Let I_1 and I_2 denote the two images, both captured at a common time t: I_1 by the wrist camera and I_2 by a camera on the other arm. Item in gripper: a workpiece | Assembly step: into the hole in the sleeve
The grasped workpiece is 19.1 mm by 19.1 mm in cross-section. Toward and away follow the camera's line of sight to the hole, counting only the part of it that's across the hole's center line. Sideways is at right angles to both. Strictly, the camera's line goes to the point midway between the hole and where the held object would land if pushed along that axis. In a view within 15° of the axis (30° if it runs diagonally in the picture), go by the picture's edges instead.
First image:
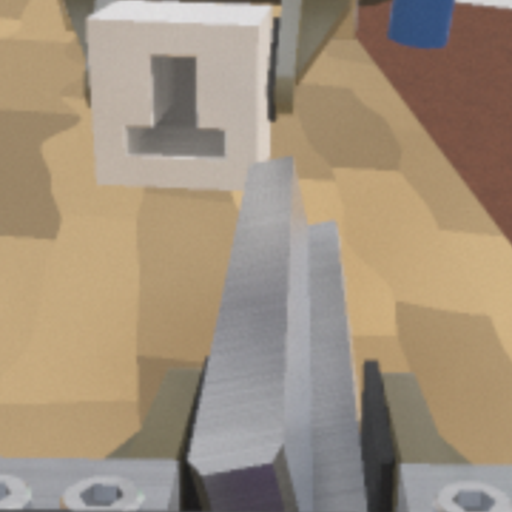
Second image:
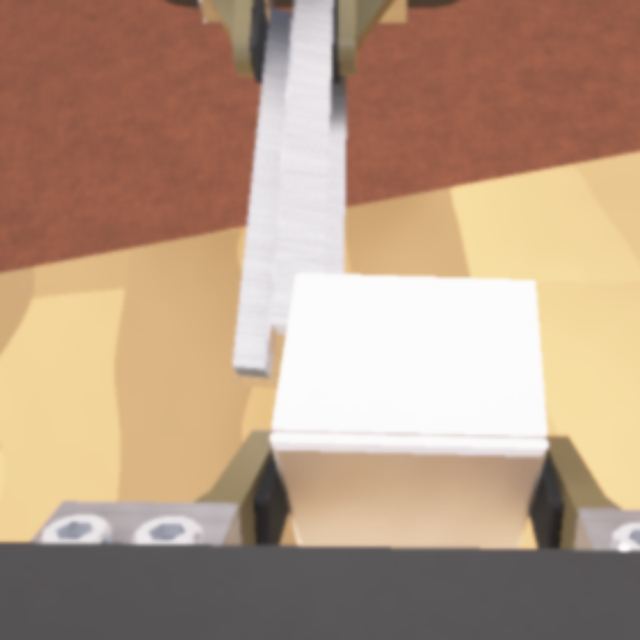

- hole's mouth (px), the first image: (174, 107)
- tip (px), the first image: (282, 207)
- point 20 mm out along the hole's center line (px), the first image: (153, 134)
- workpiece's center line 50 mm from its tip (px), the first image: (275, 305)
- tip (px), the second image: (290, 363)
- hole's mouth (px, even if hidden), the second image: (415, 350)
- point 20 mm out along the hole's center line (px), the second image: (418, 254)
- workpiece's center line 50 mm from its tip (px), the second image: (302, 162)
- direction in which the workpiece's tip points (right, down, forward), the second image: [0.06, 0.84, -0.55]
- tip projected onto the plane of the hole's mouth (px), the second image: (284, 405)
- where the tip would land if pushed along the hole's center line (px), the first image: (285, 192)
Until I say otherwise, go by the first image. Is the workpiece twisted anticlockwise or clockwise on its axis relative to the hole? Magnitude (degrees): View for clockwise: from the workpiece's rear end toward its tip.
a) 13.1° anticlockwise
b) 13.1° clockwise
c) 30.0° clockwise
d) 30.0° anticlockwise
a
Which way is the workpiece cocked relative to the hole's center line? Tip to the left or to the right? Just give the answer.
left
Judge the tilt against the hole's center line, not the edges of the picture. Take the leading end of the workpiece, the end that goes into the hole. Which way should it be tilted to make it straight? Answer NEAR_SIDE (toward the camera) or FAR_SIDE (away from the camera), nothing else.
NEAR_SIDE
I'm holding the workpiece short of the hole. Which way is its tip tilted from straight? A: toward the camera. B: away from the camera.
B
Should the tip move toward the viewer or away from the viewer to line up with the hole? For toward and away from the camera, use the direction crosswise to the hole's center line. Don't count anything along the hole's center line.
toward
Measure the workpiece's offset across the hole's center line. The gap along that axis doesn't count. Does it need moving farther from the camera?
No.
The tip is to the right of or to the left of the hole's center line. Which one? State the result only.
right
